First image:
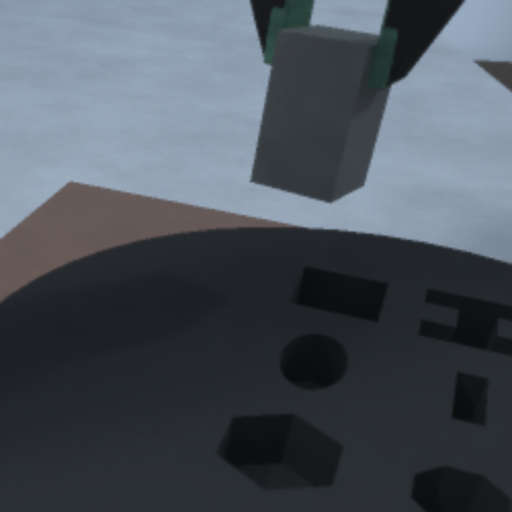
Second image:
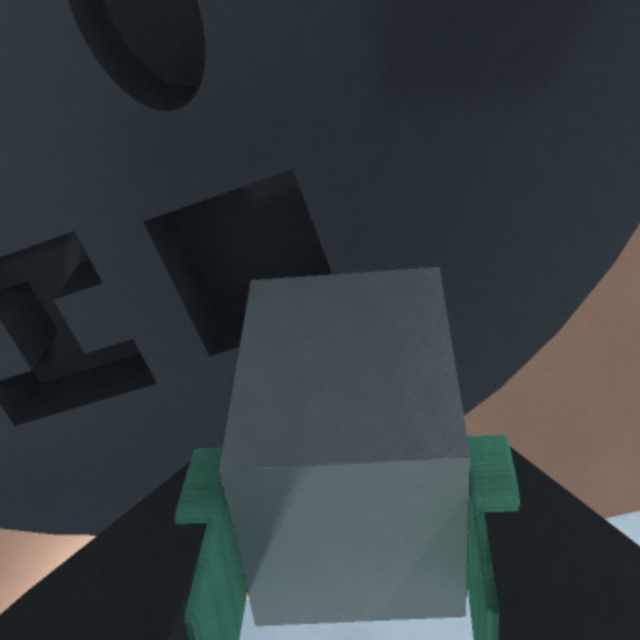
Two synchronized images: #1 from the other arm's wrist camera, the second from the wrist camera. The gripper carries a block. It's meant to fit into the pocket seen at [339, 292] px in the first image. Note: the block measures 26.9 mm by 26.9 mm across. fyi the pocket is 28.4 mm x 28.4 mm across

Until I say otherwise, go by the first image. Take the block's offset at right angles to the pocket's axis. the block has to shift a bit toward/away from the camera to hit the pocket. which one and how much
toward, 8.0 mm
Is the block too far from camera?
Yes
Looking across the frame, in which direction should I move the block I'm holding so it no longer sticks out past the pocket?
To the right.
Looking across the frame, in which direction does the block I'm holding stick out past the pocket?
To the left.
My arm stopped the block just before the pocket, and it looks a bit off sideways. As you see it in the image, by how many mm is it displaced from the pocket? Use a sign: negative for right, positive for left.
+17.7 mm
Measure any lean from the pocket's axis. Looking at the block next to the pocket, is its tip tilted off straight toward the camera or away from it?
Its tip is tilted off toward the camera.
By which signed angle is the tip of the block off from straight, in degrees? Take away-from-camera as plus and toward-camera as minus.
-5°
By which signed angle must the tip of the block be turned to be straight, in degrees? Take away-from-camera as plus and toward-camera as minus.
+5°
